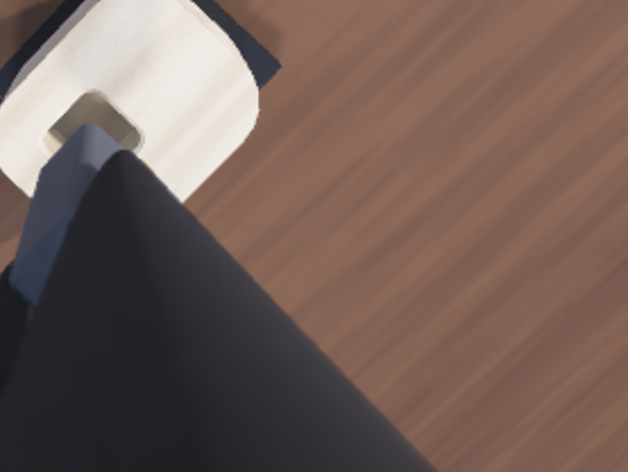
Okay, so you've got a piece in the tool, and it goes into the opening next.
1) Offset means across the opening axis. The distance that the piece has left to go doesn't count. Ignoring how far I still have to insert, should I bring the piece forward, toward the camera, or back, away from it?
I should bring it forward.
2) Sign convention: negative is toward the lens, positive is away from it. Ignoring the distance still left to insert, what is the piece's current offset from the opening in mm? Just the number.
0.6
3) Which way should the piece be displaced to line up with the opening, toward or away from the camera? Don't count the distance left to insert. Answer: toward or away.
toward
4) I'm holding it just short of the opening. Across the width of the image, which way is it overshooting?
To the right.
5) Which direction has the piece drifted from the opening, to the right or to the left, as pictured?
It has drifted to the right.
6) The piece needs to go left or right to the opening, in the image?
Left
